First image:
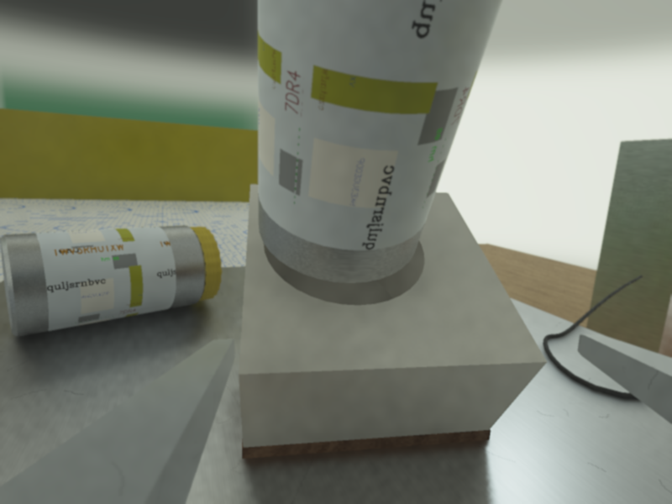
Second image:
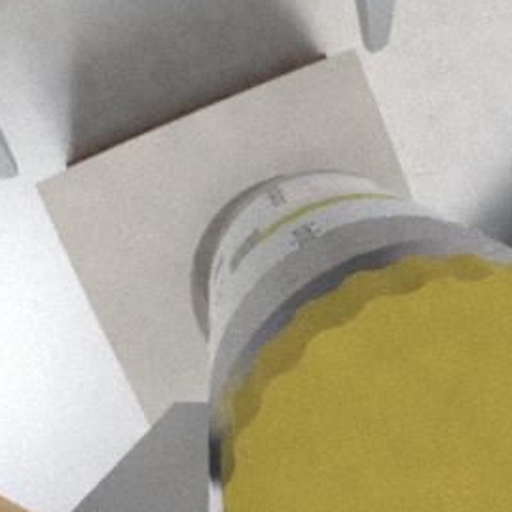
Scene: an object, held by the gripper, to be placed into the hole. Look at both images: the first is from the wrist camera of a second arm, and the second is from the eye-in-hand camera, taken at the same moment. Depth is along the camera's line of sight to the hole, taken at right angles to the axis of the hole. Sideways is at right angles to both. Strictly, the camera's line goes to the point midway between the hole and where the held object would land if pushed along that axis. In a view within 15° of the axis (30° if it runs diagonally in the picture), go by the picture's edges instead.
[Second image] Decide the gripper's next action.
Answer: Shift the object 5.0 mm left and 2.8 mm away from the camera. Then guide it straight in.
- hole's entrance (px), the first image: (345, 243)
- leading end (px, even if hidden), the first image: (338, 229)
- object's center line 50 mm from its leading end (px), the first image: (359, 101)
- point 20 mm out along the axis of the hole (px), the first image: (352, 203)
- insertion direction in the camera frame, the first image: [-0.13, 0.74, 0.66]
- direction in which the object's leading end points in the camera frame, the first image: [-0.13, 0.74, 0.66]
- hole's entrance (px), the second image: (303, 285)
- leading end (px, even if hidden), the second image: (318, 277)
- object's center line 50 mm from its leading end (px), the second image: (352, 330)
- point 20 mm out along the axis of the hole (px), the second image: (312, 303)
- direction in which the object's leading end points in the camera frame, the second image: [-0.07, -0.19, 0.98]
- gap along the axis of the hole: 9.8 mm
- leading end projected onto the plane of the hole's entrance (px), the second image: (314, 269)
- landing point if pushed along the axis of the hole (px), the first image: (335, 248)
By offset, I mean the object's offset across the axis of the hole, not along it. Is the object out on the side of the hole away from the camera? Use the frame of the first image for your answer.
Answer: No
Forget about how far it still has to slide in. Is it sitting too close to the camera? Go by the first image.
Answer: Yes
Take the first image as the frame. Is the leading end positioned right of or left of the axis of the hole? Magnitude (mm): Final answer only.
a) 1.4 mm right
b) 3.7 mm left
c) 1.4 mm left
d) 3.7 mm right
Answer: b
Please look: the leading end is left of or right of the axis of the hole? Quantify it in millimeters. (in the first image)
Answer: left, 3.7 mm
